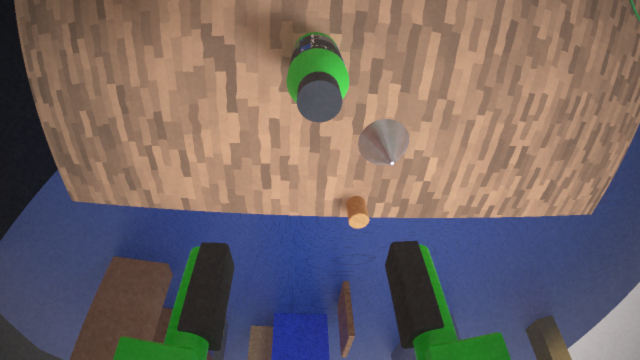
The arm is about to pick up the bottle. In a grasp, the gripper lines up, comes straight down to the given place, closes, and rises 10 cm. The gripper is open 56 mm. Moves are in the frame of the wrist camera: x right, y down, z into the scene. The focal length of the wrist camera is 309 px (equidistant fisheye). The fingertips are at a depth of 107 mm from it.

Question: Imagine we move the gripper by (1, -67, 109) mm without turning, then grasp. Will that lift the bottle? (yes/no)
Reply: no
